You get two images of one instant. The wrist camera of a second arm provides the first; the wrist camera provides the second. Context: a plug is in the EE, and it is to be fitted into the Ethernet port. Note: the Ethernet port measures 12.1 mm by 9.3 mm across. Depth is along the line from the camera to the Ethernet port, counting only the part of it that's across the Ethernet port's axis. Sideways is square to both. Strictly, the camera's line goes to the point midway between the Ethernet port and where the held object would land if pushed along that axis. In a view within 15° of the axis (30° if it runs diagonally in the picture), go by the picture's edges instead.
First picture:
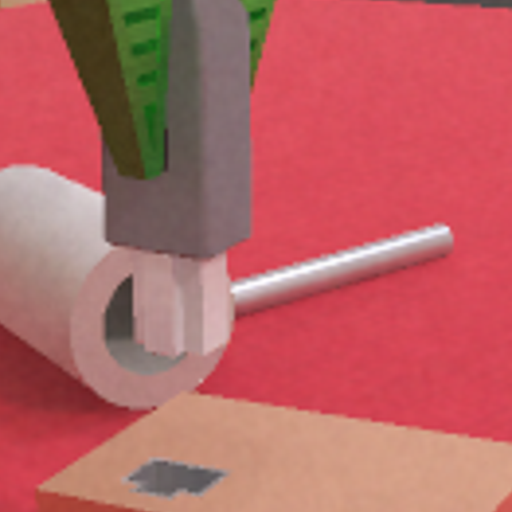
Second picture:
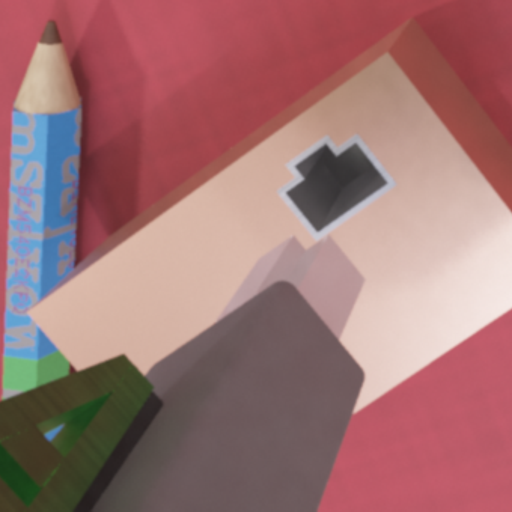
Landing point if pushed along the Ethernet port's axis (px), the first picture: [192, 468]
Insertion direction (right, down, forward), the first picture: [0.06, 0.98, 0.19]
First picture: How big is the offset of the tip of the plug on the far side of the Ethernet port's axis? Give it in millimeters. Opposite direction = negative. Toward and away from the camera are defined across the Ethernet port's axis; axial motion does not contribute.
2.1
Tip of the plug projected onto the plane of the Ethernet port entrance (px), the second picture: [346, 208]
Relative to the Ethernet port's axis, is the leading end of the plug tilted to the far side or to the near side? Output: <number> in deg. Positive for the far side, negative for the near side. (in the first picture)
1
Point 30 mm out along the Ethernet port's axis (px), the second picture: [264, 312]
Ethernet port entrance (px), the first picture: [176, 476]
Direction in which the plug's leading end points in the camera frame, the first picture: [0.01, 0.98, 0.21]
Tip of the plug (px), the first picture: [181, 342]
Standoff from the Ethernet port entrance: 19.2 mm
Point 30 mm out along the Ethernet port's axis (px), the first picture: [159, 275]
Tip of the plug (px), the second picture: [307, 282]
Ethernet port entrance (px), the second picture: [336, 187]
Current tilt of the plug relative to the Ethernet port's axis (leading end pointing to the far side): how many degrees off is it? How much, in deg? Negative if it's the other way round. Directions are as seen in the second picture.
-3
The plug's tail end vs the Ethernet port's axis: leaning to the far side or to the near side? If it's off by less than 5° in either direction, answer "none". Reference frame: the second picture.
none
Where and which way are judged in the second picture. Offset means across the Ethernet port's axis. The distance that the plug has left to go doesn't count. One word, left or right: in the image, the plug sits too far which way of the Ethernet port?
right
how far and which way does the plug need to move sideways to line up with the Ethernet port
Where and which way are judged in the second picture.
2.5 mm left
